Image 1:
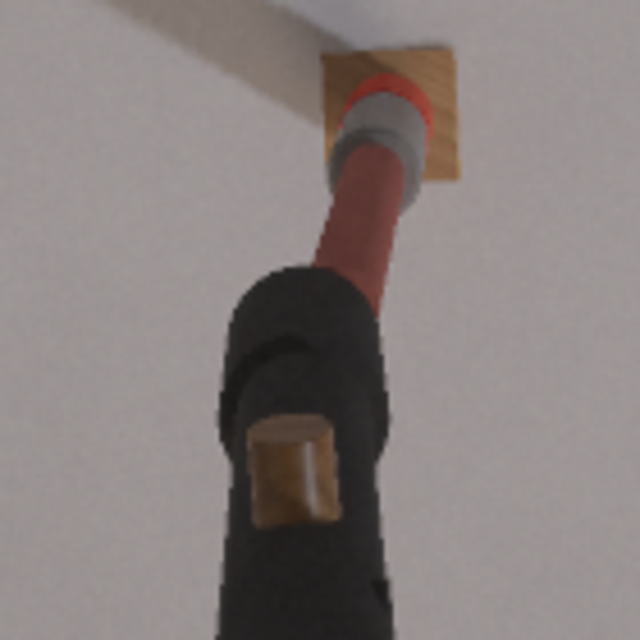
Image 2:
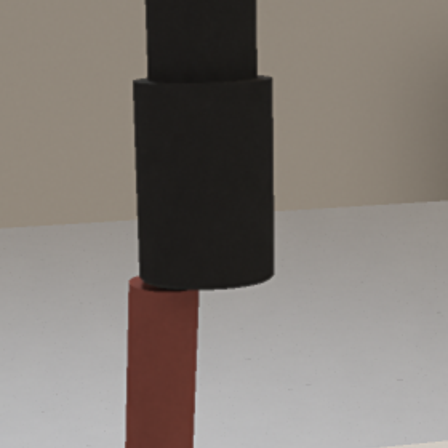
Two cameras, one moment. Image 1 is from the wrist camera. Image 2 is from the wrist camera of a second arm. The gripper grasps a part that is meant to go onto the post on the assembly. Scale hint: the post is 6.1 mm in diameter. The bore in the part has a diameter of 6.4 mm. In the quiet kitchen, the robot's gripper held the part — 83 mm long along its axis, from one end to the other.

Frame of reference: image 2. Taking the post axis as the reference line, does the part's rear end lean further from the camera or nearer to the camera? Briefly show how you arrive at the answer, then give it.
If it were straight, the part would be seen about 75° from end-on
It's seen about 79° from end-on
Its rear end leans 79 - 75 = 4° further from the camera, so its leading end points nearer to the camera
Final answer: Further
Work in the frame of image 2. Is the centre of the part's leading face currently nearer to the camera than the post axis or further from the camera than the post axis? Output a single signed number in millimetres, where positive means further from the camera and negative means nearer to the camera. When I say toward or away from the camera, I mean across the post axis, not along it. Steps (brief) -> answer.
Image 2: leading end at (206,277), post at (164,282)
Image 1: leading end at (303,341), post at (339,306)
Let g be the gap along the axis, d the offset away from image 2's camera, and s the offset to the right in image 2
s ≈ 3.7 mm
In image 2 it looks 0.6 mm out along the axis: 0.97 g + 0.26 d = 0.6
In image 1 it looks -2.0 mm across the axis (right is positive): 0.88 d - 0.47 s = -2.0
Solving: g = 0.7 mm, d = -0.3 mm
Final answer: -0.3
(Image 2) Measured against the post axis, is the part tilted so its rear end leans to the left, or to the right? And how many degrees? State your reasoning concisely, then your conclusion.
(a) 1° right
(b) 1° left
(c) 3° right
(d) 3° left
Leading end at (206,277)
20 mm back along its center line: (201,37)
If it were straight, that would be at (216,38)
The difference has a component of 14.6 px to the left
At about 12.25 px/mm, that's 14.6 / 12.25 = 1.2 mm
Its rear end leans asin(1.2 / 20) = 3° that way, so its leading end points to the right
Final answer: d
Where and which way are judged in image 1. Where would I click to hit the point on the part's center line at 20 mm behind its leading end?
(303,437)
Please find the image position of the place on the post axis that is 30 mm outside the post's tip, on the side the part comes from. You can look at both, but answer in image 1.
(302,449)
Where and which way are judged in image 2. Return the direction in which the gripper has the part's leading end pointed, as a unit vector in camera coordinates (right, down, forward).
[0.02, 0.96, 0.27]
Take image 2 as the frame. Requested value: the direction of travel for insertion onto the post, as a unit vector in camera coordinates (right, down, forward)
[-0.04, 0.94, 0.34]
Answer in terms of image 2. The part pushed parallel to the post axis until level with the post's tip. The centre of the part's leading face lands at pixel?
(206,285)
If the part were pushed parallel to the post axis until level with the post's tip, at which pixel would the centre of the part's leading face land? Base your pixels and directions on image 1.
(304,338)
